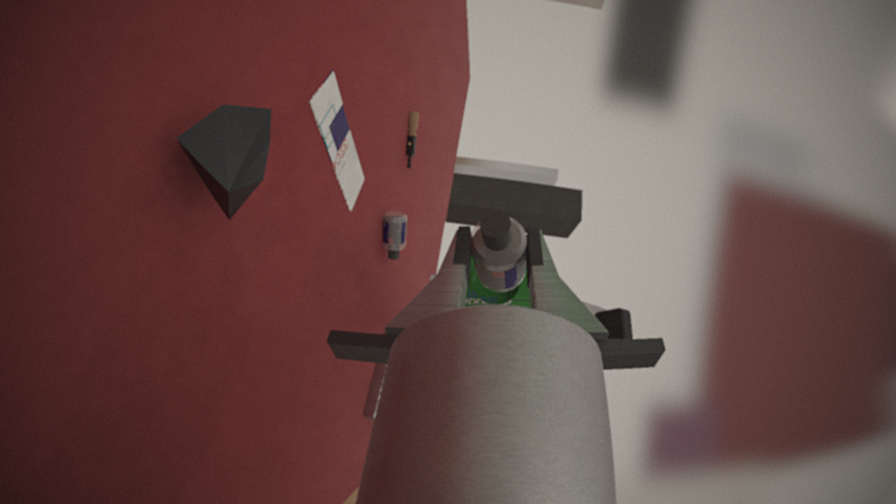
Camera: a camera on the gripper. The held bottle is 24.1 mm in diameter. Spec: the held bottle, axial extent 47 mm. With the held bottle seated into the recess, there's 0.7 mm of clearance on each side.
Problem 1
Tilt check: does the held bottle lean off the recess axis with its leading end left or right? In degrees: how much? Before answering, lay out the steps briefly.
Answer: Leading end at [501, 270]
30 mm back along its center line: [498, 243]
If it were straight, that would be at [502, 243]
The difference has a component of 4.1 px left
At about 2.36 px/mm, that's 4.1 / 2.36 = 1.7 mm
Its tail end leans asin(1.7 / 30) = 3° that way, so its leading end points right
=> 3° right
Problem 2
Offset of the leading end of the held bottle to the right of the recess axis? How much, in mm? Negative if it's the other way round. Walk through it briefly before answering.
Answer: Leading end at [501, 270], recess at [496, 282]
Gap along the axis ≈ 14.9 mm
Pushed straight in, it lands at [500, 281]
Its miss has a component of 4.8 px right
Scale that way ≈ 1.87 px/mm
Offset = 4.8 / 1.87 = 2.6 mm
=> 2.6
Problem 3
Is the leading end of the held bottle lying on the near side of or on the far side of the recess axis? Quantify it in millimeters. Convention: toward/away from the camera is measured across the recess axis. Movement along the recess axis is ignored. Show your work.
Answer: Leading end at [501, 270], recess at [496, 282]
Gap along the axis ≈ 14.9 mm
Pushed straight in, it lands at [500, 281]
Its miss has a component of 1.1 px to the far side
Scale that way ≈ 1.75 px/mm
Offset = 1.1 / 1.75 = 0.6 mm
=> 0.6 mm to the far side
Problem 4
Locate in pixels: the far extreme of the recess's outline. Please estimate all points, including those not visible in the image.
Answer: [496, 260]
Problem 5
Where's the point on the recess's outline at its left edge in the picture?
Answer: [472, 281]
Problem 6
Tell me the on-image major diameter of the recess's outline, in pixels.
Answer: 47
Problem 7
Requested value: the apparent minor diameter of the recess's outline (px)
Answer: 44
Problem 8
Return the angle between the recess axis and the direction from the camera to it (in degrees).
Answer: 21
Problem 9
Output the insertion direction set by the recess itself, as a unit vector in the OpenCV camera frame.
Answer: [0.12, 0.44, 0.89]
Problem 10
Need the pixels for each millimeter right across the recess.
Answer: 1.9
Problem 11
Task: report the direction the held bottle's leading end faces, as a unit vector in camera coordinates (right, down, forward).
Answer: [0.18, 0.44, 0.88]
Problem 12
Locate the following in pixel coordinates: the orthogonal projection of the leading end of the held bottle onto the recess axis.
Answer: [496, 271]
